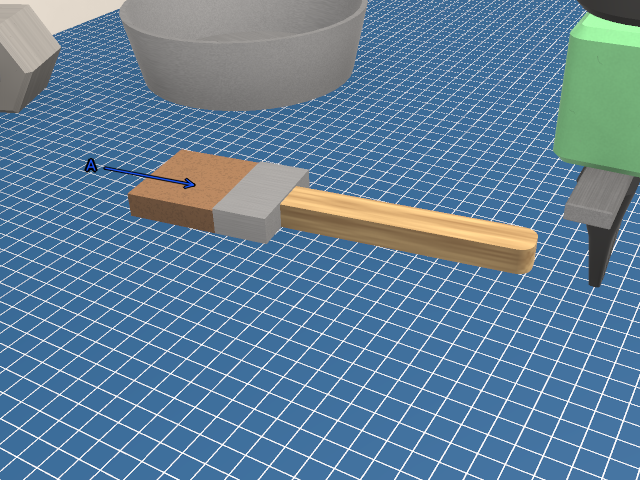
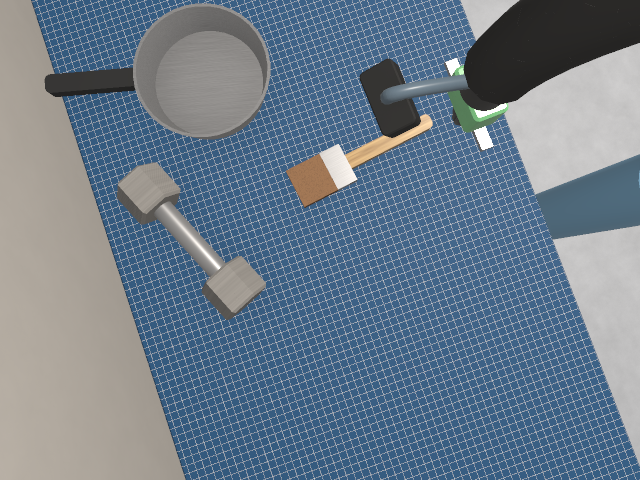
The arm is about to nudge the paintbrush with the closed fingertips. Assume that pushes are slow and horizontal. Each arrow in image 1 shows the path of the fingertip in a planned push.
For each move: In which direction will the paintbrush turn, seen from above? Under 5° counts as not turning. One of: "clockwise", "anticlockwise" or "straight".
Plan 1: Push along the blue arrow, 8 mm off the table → straight
